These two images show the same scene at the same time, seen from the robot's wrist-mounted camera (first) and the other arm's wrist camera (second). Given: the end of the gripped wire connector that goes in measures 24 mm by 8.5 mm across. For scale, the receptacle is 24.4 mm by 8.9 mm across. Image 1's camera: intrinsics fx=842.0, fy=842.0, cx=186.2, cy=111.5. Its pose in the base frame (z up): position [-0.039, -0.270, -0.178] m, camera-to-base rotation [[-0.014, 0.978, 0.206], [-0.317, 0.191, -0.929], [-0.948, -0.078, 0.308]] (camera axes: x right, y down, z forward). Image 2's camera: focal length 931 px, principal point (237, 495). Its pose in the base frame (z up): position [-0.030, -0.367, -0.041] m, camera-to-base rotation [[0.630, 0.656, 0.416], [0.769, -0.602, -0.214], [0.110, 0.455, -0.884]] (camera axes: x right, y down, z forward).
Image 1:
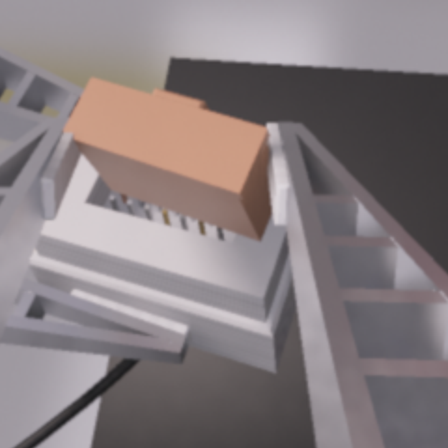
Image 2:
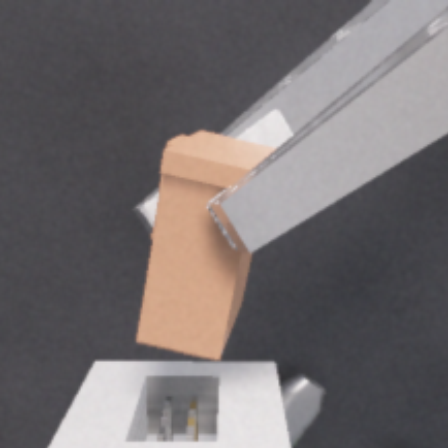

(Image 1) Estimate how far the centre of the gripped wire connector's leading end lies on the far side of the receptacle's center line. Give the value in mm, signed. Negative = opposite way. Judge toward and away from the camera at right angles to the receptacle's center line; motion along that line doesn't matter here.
-4.7
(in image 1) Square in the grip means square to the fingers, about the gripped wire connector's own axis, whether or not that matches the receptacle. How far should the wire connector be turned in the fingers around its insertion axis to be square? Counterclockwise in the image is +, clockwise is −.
23°
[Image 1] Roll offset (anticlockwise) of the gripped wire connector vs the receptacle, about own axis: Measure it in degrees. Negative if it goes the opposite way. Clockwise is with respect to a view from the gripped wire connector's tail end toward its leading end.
-6
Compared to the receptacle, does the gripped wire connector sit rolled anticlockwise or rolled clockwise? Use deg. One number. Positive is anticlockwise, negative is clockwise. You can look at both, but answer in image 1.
-6
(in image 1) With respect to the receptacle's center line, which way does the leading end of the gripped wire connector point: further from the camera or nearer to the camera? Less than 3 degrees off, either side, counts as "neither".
Further
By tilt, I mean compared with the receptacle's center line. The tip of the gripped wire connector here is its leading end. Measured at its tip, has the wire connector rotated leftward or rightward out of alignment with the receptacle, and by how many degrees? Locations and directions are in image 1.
Rightward, 9°
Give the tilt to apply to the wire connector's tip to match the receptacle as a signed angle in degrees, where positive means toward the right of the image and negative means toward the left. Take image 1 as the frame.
-9°
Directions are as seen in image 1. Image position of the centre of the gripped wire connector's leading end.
(195, 189)
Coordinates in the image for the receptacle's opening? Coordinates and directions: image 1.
(166, 198)
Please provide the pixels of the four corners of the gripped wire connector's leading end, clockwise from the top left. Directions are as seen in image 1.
(136, 141), (283, 188), (261, 242), (112, 191)
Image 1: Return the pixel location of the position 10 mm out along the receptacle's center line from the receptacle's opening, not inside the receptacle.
(157, 161)
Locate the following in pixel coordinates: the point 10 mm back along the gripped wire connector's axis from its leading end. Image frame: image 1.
(178, 160)
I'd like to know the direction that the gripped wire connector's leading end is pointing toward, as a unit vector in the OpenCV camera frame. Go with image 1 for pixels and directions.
[0.24, 0.47, 0.85]
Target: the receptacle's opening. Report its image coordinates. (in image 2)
(177, 405)
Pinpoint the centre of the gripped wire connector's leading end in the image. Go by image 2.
(194, 322)
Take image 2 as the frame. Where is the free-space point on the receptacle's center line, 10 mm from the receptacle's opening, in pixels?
(176, 313)
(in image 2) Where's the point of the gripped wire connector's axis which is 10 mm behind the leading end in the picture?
(211, 233)
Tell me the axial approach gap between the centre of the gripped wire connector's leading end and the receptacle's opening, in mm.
7.7
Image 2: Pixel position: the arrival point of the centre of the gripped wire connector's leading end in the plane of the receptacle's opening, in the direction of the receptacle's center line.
(194, 389)
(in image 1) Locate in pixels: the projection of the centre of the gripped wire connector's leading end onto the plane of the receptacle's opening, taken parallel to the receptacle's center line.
(201, 217)
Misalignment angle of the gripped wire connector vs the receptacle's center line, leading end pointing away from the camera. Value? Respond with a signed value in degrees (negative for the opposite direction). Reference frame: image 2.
+5
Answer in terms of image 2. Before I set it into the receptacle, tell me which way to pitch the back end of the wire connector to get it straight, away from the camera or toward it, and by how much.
Away from the camera by 5°
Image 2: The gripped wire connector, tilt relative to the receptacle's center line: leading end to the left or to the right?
Left
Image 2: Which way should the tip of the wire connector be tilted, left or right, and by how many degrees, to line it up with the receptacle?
Right, 11 degrees
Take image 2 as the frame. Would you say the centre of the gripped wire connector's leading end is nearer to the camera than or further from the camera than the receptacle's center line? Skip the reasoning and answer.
Further
